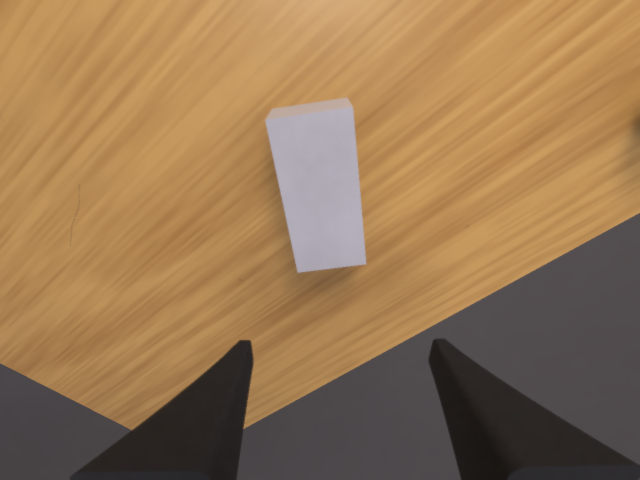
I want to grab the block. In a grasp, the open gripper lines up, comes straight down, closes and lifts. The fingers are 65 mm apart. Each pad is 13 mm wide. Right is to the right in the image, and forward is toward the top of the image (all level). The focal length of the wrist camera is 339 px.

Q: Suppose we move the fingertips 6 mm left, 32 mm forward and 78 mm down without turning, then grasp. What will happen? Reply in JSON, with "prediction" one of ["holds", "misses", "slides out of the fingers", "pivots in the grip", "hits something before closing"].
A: {"prediction": "holds"}
